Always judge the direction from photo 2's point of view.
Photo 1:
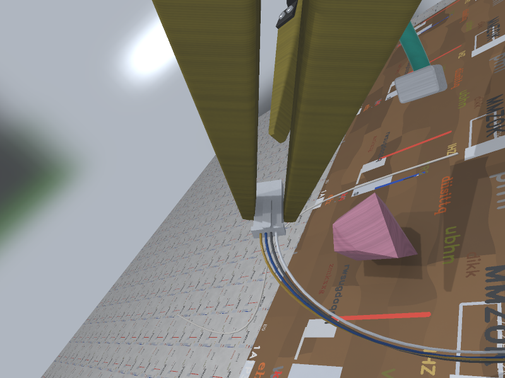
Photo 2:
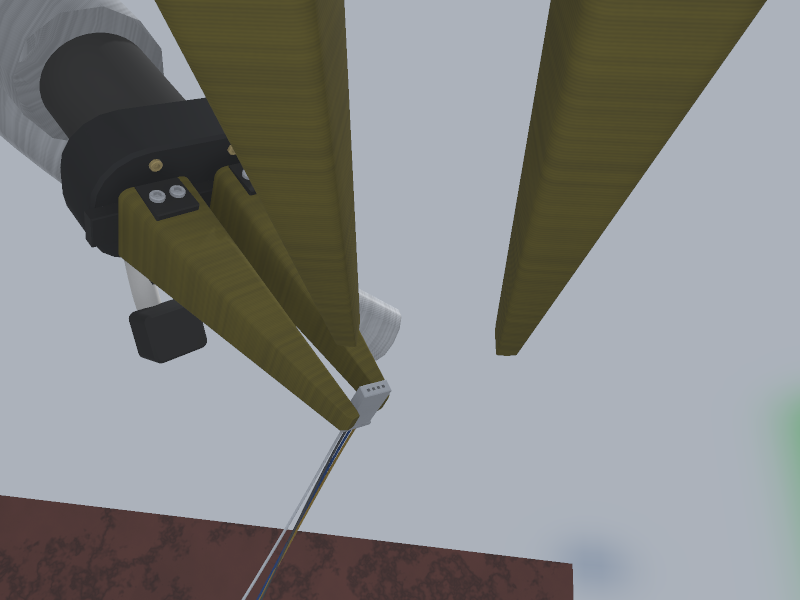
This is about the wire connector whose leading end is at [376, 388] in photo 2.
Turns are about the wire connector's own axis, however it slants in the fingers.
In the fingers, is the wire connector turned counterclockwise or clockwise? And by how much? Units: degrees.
Clockwise, 15°
